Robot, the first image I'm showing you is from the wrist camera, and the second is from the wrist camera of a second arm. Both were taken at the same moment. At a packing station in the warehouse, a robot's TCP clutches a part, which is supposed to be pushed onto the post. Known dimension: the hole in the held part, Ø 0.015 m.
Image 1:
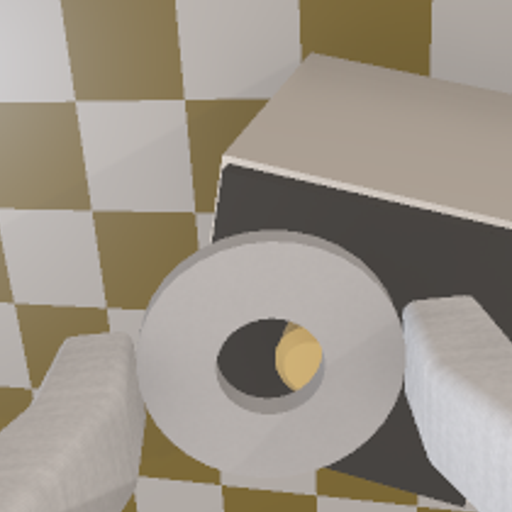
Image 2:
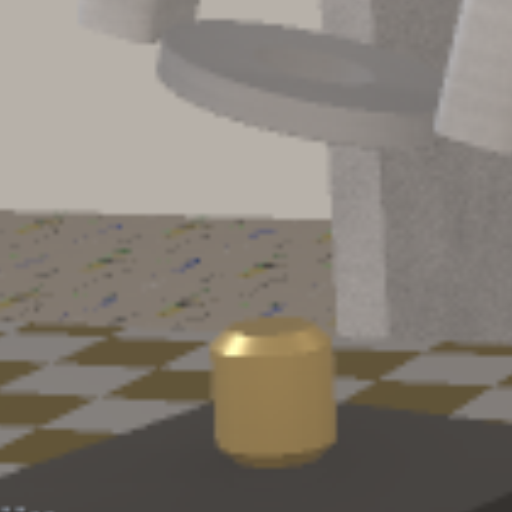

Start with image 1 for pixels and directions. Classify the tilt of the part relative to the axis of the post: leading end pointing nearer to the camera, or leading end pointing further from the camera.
Further

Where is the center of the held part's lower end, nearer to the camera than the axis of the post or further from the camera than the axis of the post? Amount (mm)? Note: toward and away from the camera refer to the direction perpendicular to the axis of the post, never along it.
Nearer, 15 mm

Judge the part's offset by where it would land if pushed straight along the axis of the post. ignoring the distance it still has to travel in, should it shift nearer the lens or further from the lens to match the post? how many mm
further from the lens, 15 mm
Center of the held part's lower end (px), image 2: (306, 100)
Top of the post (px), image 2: (270, 326)
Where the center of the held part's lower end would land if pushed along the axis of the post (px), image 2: (317, 296)
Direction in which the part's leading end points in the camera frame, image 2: [-0.20, 0.93, 0.30]
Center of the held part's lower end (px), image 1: (268, 352)
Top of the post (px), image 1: (313, 368)
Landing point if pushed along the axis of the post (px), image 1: (302, 281)
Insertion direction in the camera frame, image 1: [0.29, -0.49, 0.82]
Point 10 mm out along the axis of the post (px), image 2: (265, 241)
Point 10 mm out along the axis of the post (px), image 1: (301, 399)

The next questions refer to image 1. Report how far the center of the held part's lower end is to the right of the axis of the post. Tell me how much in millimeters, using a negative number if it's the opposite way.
-7

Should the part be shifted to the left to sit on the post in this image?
No
